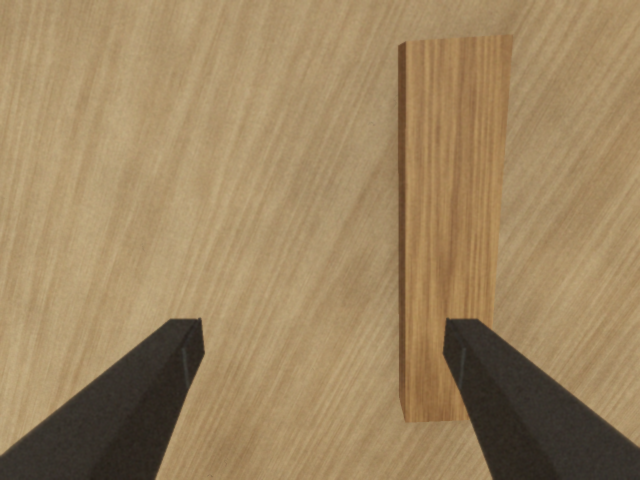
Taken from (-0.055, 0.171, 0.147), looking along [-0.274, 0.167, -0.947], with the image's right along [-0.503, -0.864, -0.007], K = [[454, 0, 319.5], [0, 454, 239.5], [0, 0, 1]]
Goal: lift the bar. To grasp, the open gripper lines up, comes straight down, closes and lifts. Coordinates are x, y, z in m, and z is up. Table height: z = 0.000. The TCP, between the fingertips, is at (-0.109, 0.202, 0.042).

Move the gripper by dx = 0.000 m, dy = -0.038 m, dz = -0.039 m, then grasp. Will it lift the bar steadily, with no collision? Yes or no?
Yes

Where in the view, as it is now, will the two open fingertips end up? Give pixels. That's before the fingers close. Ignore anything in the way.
(328, 223) and (519, 223)

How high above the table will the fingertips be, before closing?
0.003 m

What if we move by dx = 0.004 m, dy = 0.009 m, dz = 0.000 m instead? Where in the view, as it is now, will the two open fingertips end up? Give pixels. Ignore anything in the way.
(165, 338) and (405, 338)
